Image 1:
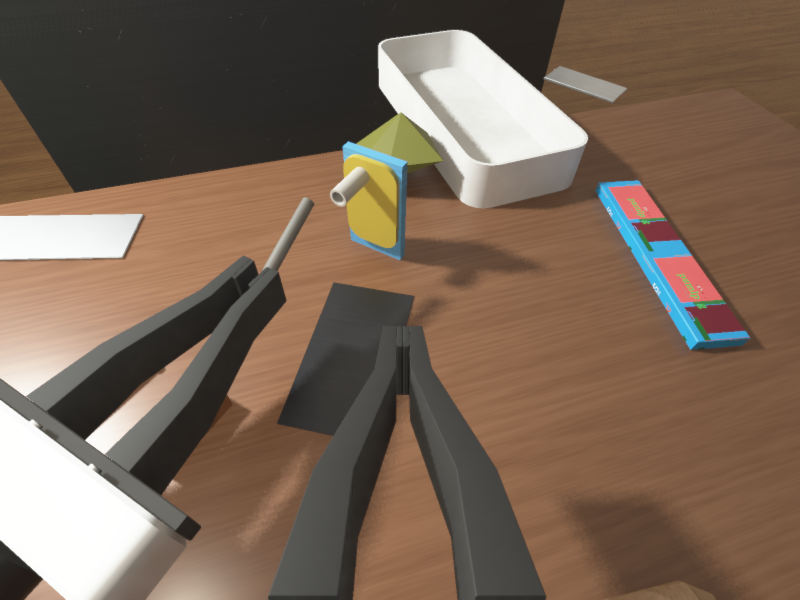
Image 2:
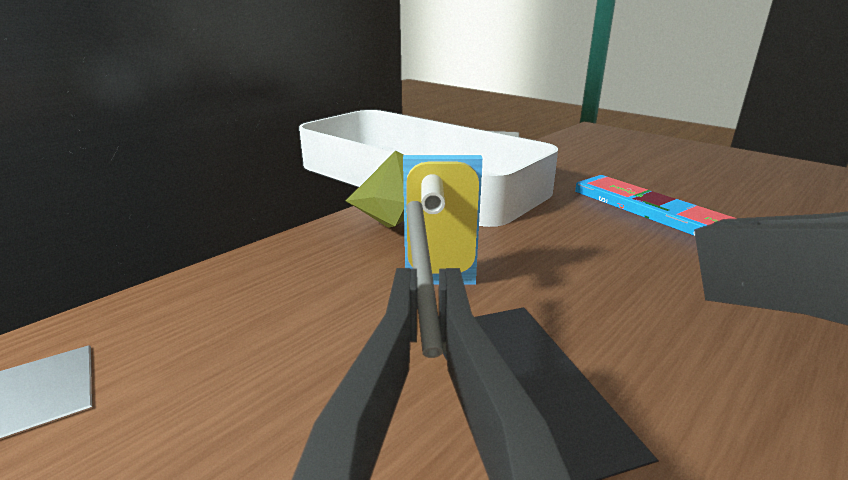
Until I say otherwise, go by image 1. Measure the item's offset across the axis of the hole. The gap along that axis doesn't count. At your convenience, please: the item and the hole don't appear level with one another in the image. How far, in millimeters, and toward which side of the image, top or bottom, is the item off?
Toward the top, 9.8 mm

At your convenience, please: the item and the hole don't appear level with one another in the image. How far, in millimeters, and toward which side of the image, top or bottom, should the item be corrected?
Toward the bottom, 9.8 mm

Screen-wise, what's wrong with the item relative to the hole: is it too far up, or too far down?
It's too far up on the screen.

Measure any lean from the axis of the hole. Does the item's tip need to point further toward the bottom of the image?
Yes

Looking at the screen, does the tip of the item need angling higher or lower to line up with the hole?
Lower

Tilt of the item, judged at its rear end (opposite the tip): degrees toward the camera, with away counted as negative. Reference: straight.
-11°

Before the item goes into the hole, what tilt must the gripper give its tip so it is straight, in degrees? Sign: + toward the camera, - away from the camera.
-11°

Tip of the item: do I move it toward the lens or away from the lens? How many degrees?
Away from the lens, 11°

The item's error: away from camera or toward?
Away from the camera.
